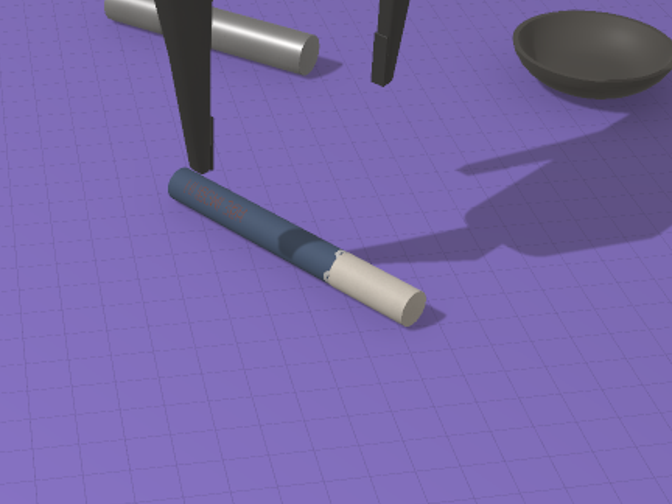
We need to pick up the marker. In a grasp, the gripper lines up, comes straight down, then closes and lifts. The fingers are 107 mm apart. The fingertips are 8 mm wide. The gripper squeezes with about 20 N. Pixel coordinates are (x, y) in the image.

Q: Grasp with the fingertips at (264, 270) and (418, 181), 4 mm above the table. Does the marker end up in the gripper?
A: Yes
